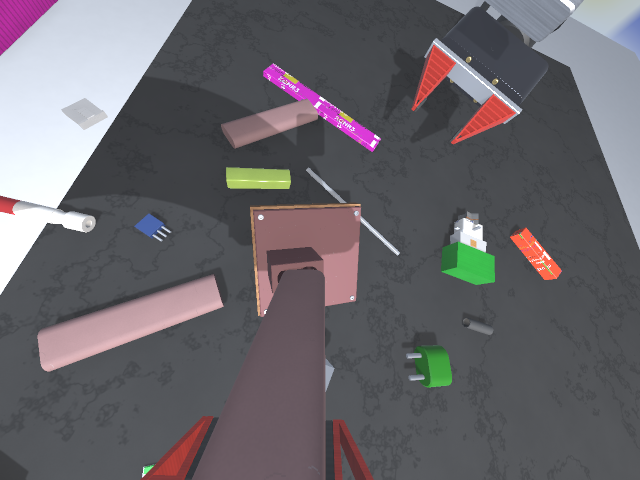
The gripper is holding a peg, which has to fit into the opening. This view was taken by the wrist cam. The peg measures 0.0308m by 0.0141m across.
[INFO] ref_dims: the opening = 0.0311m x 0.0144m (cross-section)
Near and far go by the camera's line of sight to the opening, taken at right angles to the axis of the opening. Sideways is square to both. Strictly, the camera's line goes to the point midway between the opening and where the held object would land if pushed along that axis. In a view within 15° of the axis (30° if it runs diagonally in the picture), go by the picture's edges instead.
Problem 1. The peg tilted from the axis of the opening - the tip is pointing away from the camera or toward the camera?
away

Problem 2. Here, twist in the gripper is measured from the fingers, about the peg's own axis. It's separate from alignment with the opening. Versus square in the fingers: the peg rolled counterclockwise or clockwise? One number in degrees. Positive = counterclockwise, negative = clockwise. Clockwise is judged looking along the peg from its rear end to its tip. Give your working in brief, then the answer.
Across its tip, its midline runs from [281, 278] to [324, 279]
Square in the fingers, that would run from [281, 278] to [324, 279]
So it's rolled about 0°
Answer: 0

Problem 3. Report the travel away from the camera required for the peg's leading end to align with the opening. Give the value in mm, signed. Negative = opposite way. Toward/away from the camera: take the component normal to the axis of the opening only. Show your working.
Tip at [303, 278], opening at [298, 276]
Gap along the axis ≈ 7.7 mm
Pushed straight in, it lands at [300, 274]
Its miss has a component of 0.6 px toward the camera
Scale that way ≈ 1.21 px/mm
Offset = 0.6 / 1.21 = 0.5 mm
Answer: 0.5

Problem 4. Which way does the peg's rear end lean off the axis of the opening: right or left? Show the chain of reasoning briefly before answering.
Tip at [303, 278]
50 mm back along its center line: [294, 321]
If it were straight, that would be at [326, 319]
The difference has a component of 29.4 px left
At about 2.04 px/mm, that's 29.4 / 2.04 = 14.4 mm
Its rear end leans asin(14.4 / 50) = 17° that way, so its tip points right
Answer: left
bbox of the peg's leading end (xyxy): [281, 269, 324, 288]
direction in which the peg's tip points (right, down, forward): [0.02, -0.26, 0.97]
